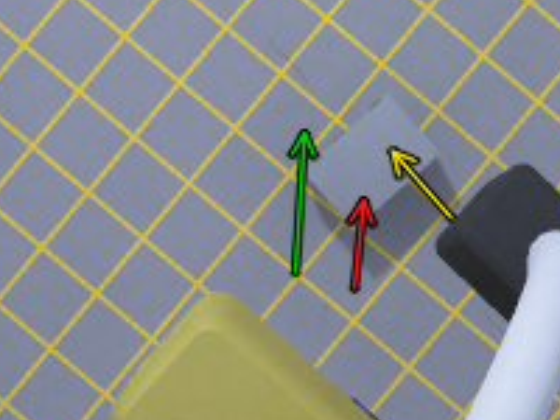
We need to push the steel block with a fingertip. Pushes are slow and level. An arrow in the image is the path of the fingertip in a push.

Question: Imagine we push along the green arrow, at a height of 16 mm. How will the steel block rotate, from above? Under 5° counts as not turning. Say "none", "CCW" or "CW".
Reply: CW
